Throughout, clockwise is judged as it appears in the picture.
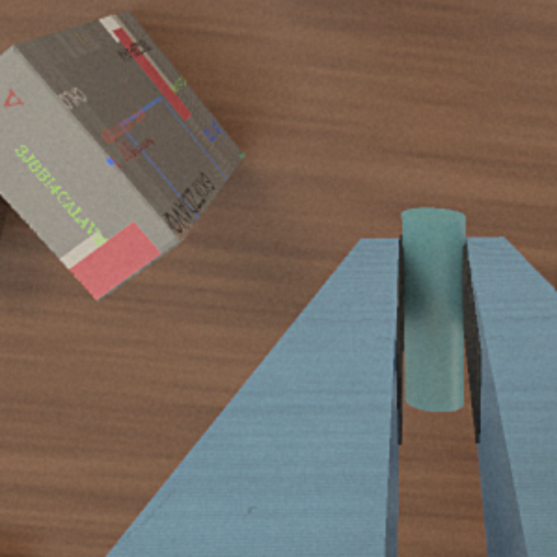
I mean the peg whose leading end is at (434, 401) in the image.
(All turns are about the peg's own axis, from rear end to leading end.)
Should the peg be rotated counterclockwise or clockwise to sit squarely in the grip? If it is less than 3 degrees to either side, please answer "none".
counterclockwise

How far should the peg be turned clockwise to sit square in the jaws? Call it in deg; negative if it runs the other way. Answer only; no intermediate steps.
-14
